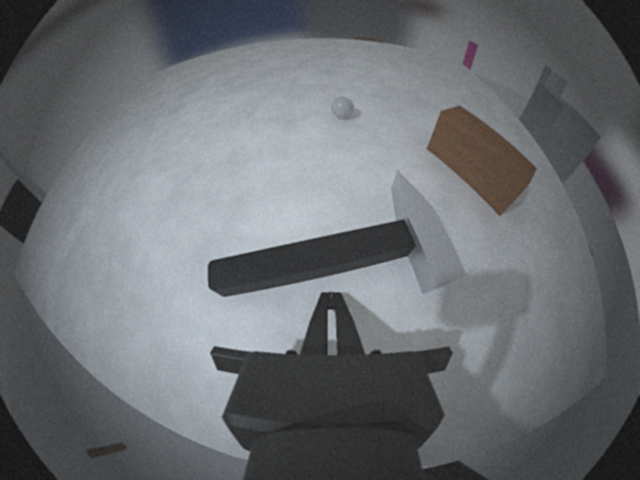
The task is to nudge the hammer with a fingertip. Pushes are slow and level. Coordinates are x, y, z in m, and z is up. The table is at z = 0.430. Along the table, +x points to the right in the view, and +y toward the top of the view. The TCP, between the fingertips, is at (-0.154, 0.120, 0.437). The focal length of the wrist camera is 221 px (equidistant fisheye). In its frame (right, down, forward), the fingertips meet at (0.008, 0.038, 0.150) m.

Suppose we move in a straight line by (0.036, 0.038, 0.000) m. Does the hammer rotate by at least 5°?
Yes.

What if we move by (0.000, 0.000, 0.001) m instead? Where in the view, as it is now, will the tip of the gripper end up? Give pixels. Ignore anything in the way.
(331, 293)

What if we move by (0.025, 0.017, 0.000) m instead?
(365, 270)
